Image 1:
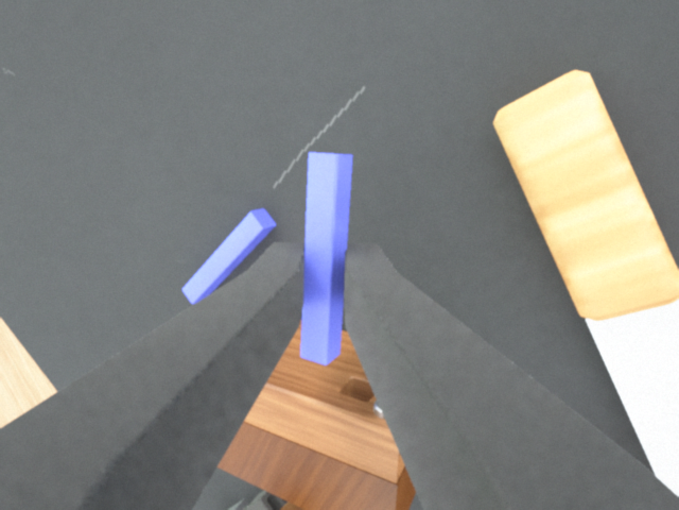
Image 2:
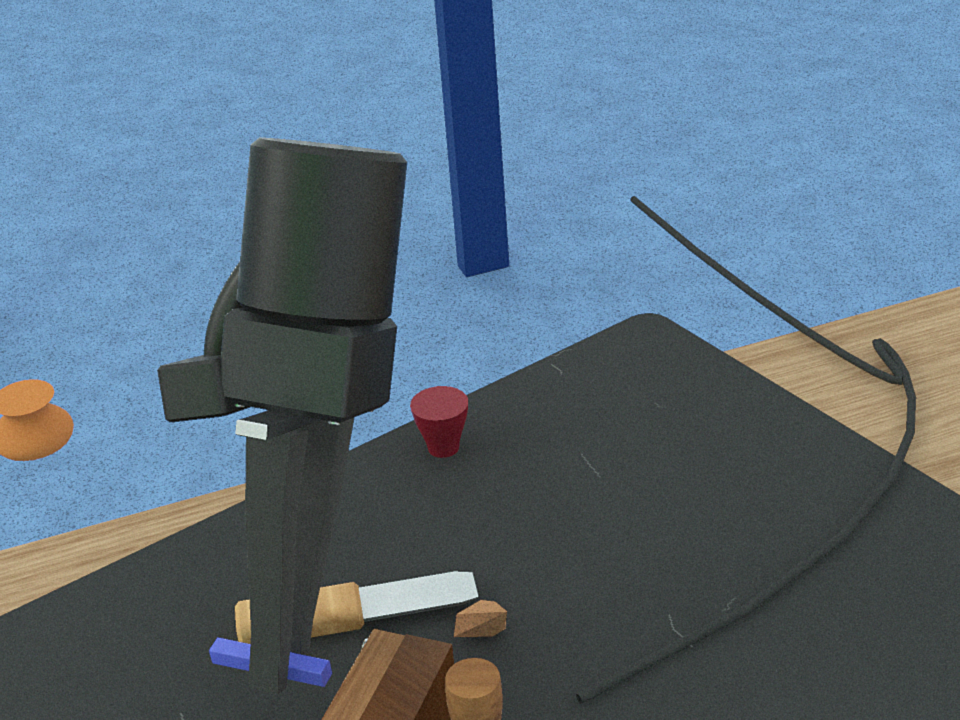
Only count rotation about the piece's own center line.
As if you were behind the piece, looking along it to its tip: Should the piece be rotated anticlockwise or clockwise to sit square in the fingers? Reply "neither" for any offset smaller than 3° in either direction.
Anticlockwise
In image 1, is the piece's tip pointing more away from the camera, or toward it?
Away
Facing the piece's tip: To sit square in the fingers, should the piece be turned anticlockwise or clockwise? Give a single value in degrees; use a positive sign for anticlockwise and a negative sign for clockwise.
-29
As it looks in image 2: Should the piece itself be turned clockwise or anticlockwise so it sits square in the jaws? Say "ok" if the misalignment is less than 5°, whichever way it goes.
Clockwise
